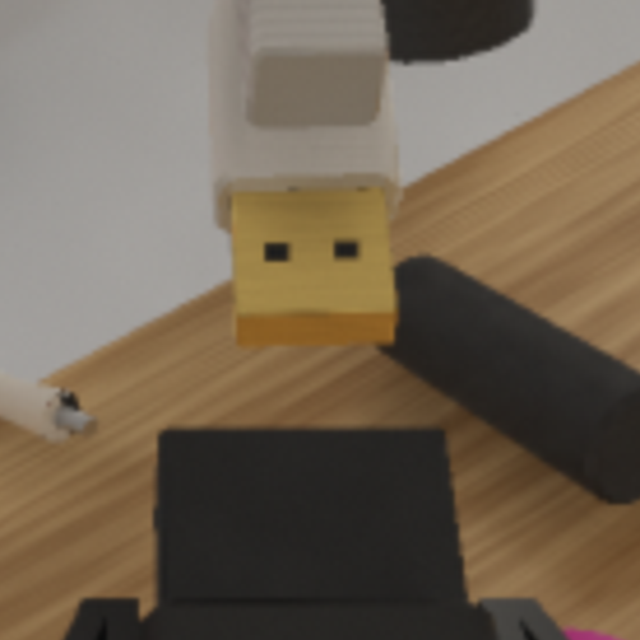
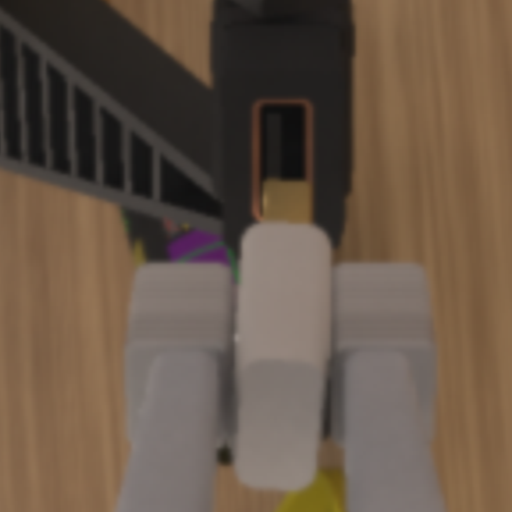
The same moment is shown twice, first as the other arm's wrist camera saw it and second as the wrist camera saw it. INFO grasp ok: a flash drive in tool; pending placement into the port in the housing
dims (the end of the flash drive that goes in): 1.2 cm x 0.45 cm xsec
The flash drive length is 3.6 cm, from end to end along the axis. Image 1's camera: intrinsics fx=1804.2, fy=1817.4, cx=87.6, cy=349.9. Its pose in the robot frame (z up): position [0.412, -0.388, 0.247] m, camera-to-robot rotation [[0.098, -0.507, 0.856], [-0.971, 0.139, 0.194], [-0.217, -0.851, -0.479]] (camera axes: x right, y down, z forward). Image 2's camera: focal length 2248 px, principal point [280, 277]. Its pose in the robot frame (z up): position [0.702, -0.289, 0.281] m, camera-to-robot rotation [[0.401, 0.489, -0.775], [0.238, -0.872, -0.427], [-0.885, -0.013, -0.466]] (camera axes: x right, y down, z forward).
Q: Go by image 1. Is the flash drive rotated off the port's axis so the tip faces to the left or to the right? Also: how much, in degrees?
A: 1 degree left

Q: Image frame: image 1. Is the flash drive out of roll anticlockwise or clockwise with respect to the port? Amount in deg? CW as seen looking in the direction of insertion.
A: 4 degrees clockwise

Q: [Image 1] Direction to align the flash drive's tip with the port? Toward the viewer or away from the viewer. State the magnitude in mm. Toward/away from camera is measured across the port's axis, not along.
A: 0.5 mm toward

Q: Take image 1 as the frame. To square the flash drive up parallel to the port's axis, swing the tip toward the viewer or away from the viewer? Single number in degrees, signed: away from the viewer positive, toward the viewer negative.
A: -1

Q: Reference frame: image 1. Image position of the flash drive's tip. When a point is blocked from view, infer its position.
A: [315, 330]

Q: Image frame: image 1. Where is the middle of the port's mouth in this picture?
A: [294, 475]

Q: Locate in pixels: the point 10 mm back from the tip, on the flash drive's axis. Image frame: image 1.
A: [307, 225]

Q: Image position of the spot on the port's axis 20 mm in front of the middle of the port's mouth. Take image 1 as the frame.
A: [277, 254]

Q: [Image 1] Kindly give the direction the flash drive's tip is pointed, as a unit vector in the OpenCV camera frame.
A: [-0.01, 0.82, -0.57]

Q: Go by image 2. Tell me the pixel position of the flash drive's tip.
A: [284, 236]

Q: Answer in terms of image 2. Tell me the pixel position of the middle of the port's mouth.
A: [282, 161]

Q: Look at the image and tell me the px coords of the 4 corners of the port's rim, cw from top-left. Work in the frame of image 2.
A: [257, 103], [308, 103], [307, 217], [257, 217]

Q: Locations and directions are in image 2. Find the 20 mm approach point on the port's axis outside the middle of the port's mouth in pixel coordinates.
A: [282, 245]

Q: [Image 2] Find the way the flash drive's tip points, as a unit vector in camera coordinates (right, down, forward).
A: [0.01, -0.45, 0.89]

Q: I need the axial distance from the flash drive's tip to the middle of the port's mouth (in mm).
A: 12.8

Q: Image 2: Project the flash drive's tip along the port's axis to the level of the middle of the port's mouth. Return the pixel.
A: [283, 183]

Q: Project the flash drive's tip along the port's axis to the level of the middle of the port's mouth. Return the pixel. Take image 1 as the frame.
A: [328, 476]

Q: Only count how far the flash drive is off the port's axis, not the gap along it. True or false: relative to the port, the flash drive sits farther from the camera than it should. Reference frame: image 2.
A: True

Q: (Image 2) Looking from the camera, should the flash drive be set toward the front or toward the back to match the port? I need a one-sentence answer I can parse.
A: It should be set toward the front.
